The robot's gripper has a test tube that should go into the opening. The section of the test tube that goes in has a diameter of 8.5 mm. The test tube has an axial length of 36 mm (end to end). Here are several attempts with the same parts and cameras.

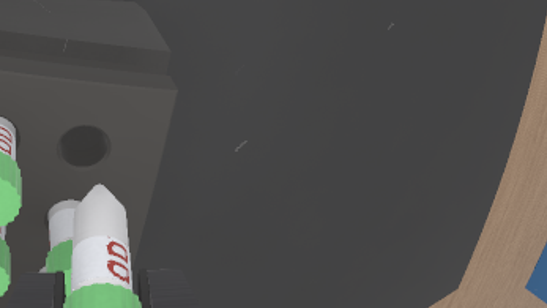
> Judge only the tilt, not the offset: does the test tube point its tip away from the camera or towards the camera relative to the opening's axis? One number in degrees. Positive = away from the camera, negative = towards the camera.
-1
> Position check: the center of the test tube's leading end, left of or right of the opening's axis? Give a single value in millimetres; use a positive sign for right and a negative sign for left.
1.3
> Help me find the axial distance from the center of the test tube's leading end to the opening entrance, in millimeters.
10.5 mm

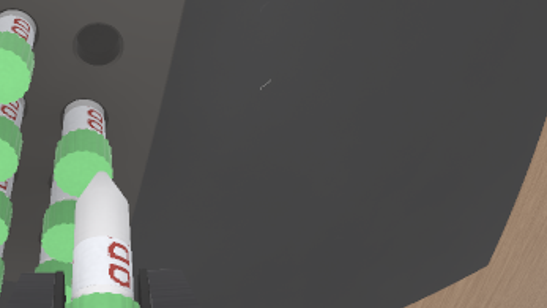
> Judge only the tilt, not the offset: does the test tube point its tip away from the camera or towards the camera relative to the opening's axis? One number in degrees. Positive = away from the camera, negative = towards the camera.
-8
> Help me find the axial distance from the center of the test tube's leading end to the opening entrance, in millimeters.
25.5 mm

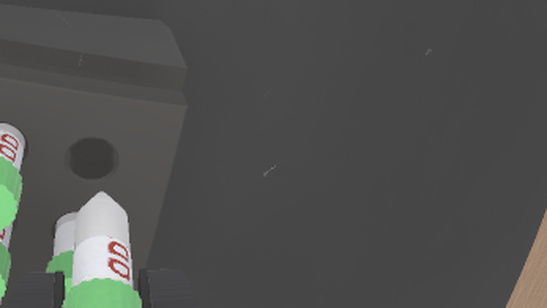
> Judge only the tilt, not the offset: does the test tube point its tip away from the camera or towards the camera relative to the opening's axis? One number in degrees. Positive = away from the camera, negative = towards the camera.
0
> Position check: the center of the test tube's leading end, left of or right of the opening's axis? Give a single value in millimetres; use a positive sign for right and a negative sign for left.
1.7
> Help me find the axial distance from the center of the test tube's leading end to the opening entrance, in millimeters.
9.1 mm

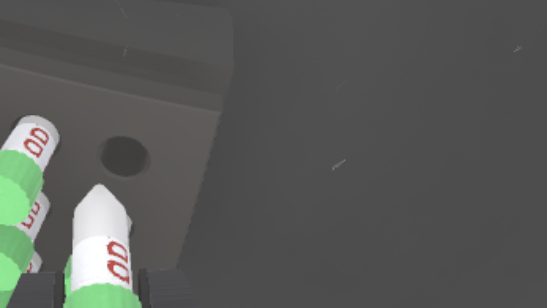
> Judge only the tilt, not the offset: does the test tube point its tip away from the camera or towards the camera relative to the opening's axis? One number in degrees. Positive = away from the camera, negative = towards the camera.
3
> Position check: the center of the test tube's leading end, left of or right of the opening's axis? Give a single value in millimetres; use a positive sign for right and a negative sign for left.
-2.4
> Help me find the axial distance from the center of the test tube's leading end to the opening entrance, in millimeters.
9.9 mm

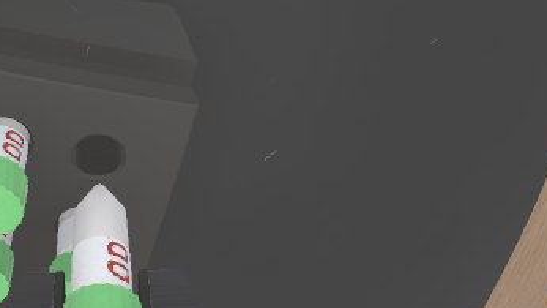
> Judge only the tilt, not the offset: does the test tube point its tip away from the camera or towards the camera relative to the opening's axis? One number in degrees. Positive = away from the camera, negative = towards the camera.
0
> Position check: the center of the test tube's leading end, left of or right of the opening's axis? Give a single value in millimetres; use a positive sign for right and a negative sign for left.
0.1
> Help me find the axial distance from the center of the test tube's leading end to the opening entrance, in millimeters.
7.1 mm

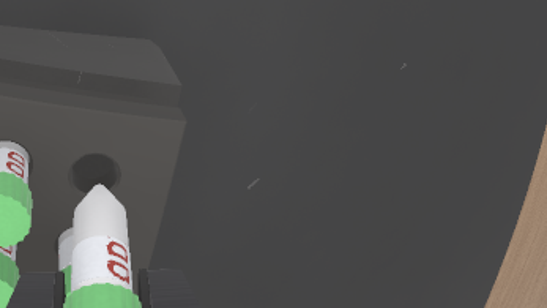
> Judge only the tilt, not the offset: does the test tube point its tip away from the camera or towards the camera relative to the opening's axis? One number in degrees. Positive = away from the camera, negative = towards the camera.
-6
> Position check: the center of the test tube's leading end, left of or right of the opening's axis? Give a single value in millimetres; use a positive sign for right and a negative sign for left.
0.5
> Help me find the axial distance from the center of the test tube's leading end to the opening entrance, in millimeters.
11.4 mm

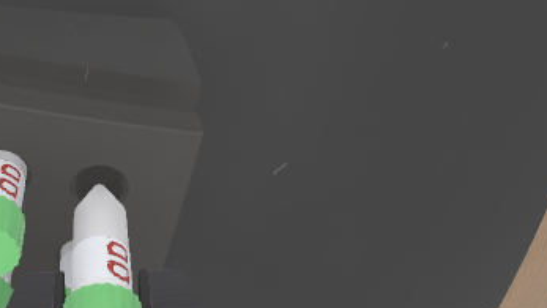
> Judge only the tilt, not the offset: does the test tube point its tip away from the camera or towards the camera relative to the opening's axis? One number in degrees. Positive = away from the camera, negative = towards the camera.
0
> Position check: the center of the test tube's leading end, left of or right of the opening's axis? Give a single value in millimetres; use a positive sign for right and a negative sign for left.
0.0
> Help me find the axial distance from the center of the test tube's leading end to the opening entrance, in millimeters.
0.1 mm

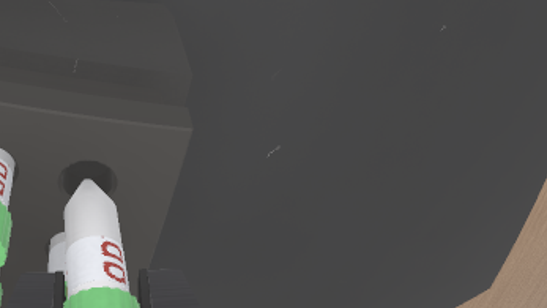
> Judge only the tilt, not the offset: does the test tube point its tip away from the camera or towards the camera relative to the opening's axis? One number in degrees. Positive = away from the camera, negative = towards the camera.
0
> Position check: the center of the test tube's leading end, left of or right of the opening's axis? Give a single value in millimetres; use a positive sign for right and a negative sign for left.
0.0
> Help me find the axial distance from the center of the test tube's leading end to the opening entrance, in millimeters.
0.2 mm
